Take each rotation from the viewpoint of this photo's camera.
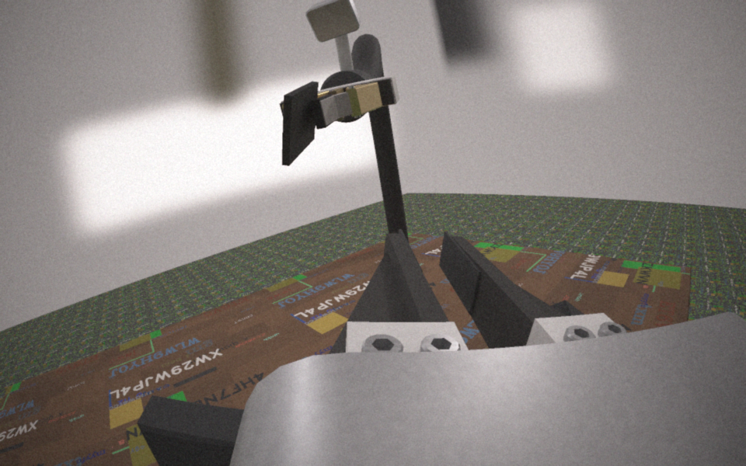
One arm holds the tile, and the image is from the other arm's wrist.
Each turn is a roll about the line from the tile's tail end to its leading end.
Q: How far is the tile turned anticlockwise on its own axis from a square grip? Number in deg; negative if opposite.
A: -19.5
